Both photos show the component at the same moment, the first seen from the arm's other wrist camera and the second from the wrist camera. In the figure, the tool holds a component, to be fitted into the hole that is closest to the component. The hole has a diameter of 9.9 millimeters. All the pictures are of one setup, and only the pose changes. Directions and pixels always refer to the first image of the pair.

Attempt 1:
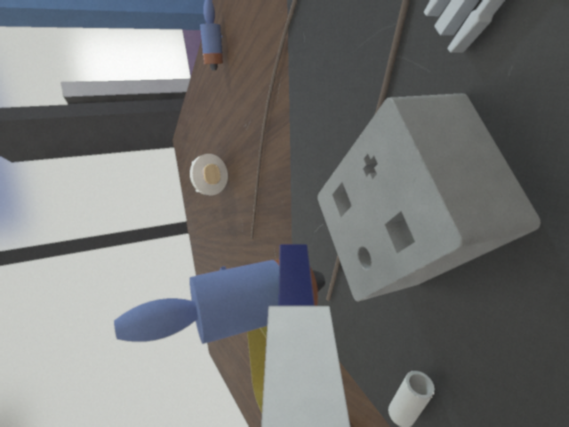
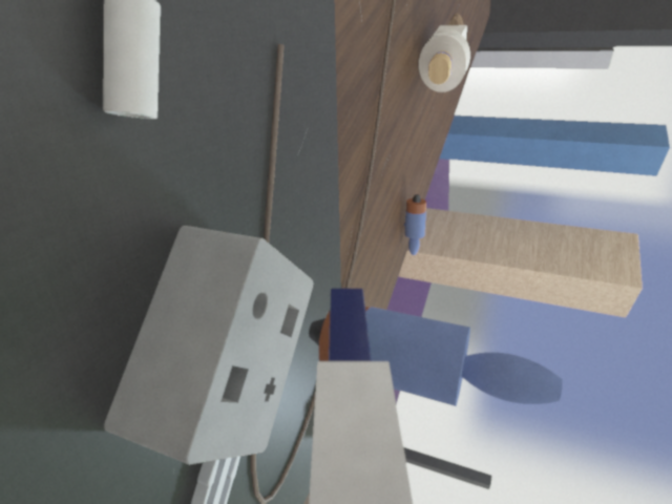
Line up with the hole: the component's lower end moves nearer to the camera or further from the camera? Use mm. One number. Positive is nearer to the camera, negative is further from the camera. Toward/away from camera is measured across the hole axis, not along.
-5.4
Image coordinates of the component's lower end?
(321, 279)
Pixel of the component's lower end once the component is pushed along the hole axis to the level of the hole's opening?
(373, 266)
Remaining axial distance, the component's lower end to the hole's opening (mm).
24.2 mm

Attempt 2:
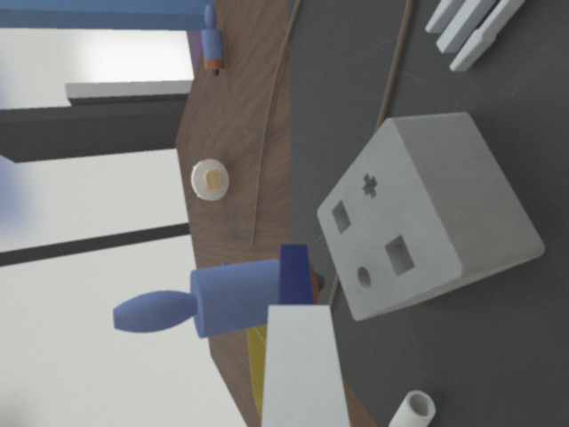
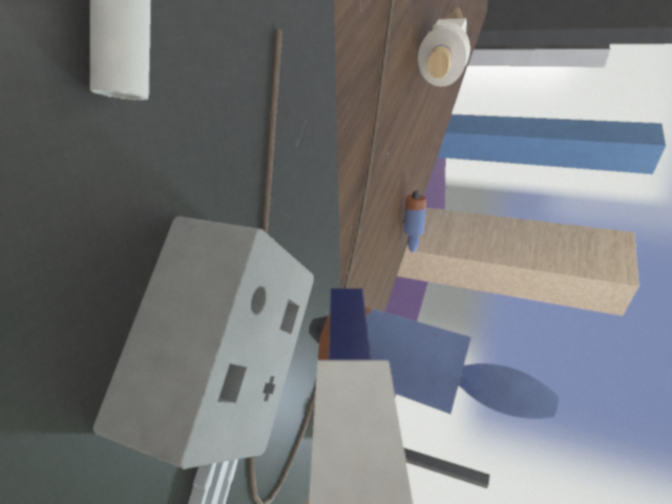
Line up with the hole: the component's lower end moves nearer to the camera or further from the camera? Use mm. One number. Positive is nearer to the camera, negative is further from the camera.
-3.9
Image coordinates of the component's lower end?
(321, 281)
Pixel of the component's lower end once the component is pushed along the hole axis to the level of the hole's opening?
(366, 270)
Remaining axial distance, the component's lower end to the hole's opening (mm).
20.8 mm
